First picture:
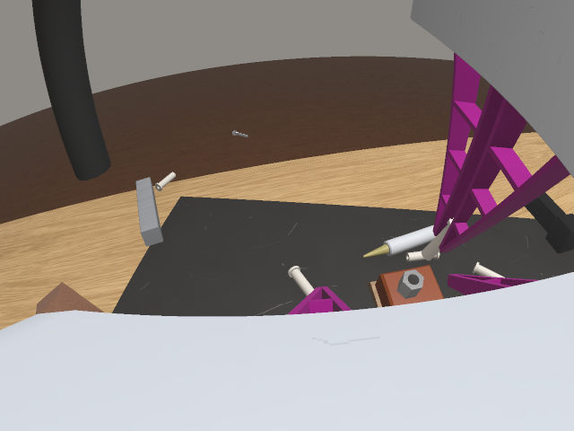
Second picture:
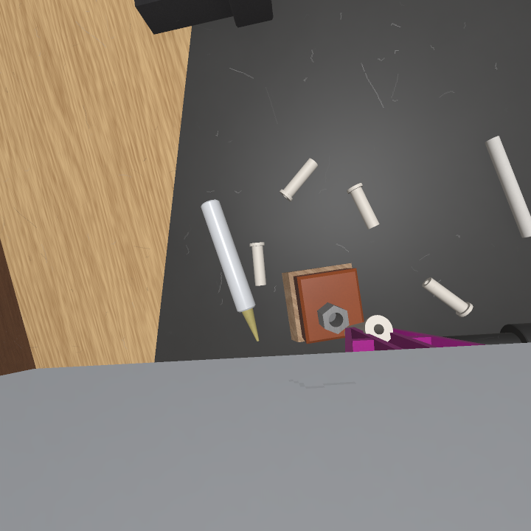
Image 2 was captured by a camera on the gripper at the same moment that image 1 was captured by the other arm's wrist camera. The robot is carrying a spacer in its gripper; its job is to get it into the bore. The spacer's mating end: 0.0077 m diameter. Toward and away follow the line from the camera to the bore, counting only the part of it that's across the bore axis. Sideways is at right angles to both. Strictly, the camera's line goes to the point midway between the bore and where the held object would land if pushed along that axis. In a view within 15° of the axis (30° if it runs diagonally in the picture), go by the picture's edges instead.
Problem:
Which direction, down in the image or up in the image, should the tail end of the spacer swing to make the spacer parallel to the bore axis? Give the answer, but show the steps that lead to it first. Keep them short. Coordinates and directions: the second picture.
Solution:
Leading end at x=352, y=333
20 mm back along its center line: x=369, y=330
If it were straight, that would be at x=370, y=346
The difference has a component of 14.6 px up in the image
At about 2.53 px/mm, that's 14.6 / 2.53 = 5.8 mm
Its tail end leans asin(5.8 / 20) = 17° that way, so its leading end points down in the image
Answer: down
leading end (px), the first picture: x=426, y=255
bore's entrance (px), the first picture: x=413, y=279
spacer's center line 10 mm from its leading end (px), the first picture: x=436, y=245
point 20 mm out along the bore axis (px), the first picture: x=423, y=263
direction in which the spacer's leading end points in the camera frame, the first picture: [-0.29, 0.63, 0.72]
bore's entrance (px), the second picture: x=335, y=319
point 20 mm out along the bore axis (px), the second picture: x=348, y=327
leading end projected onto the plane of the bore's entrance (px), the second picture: x=334, y=321
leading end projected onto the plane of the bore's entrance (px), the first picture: x=411, y=278
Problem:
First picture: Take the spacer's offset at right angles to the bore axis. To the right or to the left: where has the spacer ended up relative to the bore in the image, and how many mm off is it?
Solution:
To the left, 1.2 mm
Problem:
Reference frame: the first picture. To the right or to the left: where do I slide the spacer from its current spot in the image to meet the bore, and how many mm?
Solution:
To the right, 1.2 mm
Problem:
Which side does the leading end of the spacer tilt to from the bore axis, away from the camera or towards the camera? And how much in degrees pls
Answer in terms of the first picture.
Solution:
12° towards
